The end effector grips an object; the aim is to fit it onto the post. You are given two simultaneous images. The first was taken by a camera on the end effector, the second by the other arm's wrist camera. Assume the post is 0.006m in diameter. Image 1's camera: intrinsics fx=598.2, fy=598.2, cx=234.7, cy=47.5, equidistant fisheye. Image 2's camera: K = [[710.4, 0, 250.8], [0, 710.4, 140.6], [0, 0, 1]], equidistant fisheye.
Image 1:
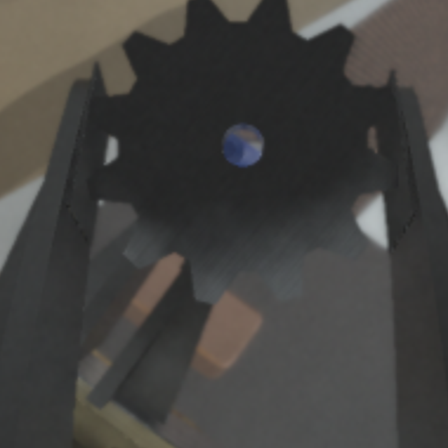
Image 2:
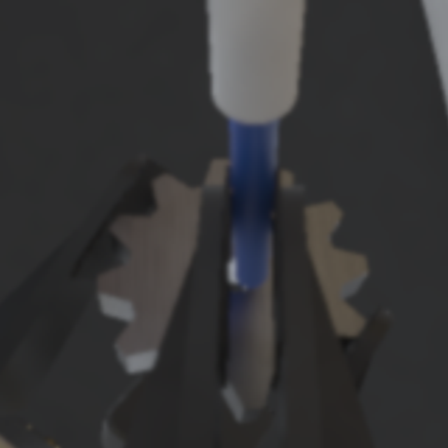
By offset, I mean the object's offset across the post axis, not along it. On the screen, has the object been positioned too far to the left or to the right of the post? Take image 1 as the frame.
It has been positioned too far to the right.
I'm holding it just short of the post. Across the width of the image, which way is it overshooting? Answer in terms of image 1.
To the right.
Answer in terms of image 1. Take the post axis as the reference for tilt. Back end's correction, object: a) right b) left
b
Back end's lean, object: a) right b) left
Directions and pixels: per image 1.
a
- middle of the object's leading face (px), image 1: (242, 149)
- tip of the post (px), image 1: (226, 149)
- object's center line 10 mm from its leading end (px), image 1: (242, 145)
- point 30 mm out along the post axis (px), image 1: (192, 133)
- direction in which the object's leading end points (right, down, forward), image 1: [0.01, 0.22, 0.97]
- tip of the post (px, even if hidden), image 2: (251, 276)
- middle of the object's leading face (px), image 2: (235, 275)
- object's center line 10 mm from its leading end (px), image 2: (231, 295)
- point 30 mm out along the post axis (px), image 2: (249, 338)
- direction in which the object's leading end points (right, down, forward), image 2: [0.11, -0.56, -0.82]
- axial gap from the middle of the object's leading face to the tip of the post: 3 mm
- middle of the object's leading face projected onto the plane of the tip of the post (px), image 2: (235, 268)
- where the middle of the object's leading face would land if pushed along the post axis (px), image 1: (244, 150)
